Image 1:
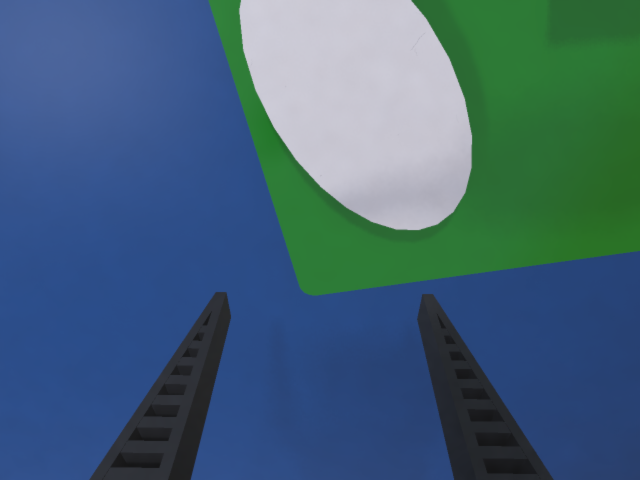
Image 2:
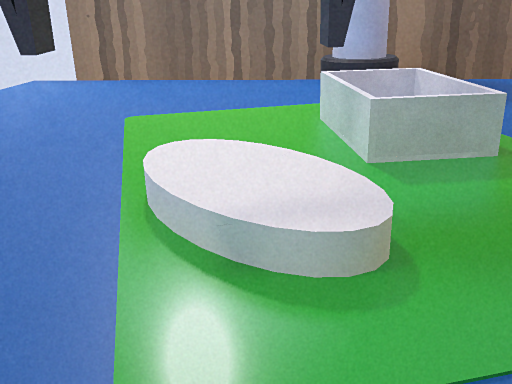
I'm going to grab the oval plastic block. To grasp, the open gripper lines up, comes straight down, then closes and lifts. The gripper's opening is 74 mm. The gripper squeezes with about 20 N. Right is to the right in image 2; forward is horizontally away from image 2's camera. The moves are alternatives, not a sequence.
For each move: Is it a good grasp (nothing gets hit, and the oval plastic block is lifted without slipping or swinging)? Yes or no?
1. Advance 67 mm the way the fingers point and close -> No
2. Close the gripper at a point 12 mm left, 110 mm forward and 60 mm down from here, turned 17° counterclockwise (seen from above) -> No
